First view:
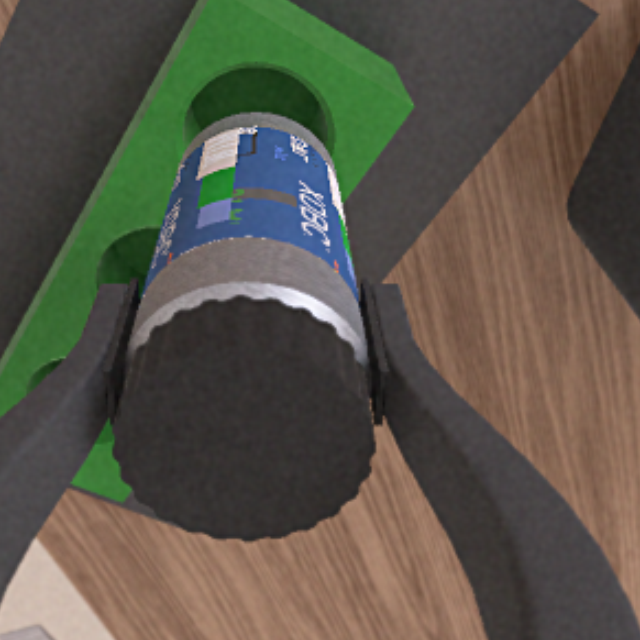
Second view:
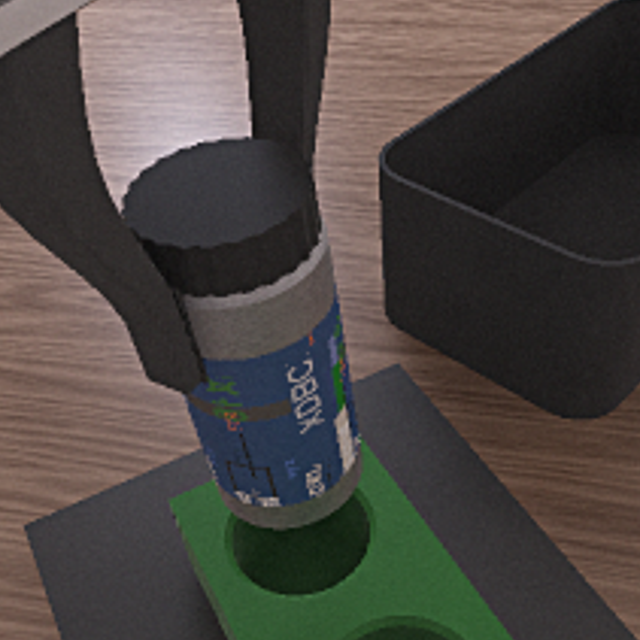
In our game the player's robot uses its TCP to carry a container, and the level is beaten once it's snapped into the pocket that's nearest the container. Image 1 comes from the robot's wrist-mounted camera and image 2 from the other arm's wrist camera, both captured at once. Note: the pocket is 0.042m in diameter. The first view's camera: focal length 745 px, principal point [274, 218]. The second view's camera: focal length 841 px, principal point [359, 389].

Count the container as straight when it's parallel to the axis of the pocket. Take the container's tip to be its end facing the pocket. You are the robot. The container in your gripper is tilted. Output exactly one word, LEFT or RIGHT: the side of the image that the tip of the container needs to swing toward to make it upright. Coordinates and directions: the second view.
LEFT

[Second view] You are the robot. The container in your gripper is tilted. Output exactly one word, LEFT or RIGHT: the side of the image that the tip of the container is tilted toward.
RIGHT

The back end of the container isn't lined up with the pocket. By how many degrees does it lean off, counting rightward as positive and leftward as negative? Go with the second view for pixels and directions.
-2.8°
